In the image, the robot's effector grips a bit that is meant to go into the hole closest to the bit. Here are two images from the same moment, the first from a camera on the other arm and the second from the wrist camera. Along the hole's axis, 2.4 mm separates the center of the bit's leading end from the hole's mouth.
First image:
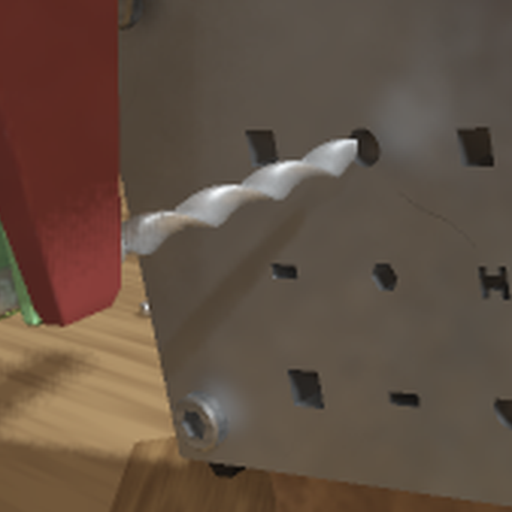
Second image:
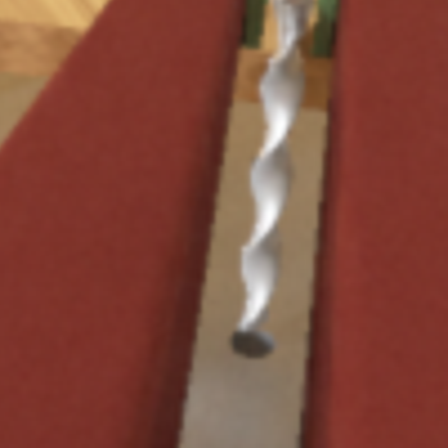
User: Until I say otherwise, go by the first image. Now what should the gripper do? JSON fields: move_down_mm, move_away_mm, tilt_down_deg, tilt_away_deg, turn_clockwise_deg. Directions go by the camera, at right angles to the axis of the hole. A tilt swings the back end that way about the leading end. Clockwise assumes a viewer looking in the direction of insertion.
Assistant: {"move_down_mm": 0.1, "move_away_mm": 0.1, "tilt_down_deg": 0, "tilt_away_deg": 0, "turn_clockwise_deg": 0}
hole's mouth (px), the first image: [363, 148]
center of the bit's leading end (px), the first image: [349, 153]
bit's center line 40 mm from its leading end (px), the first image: [32, 279]
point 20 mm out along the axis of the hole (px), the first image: [225, 202]
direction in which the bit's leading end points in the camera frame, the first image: [0.55, -0.34, 0.76]
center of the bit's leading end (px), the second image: [254, 321]
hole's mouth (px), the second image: [252, 342]
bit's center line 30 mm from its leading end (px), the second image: [291, 11]
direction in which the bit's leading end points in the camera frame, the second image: [-0.10, 0.90, 0.43]
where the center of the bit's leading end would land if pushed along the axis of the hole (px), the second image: [251, 343]
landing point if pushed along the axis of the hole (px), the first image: [364, 147]
